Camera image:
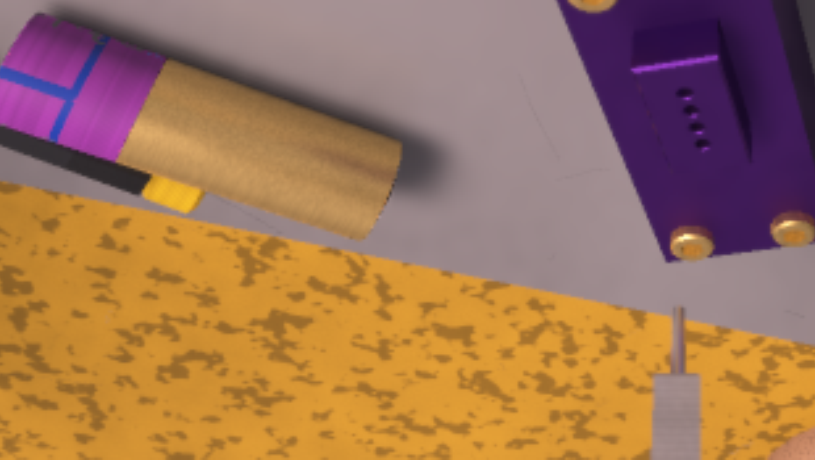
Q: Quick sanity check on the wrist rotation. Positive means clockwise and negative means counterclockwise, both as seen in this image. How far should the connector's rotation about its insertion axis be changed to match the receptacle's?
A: -12.9°
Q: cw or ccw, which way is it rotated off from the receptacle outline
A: cw
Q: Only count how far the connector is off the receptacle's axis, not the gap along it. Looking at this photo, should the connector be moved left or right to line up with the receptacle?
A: It should be moved right.
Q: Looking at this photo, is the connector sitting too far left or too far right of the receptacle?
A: It's sitting too far left.
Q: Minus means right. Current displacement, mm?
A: 2 mm
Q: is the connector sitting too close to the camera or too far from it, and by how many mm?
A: too close to the camera, 5 mm
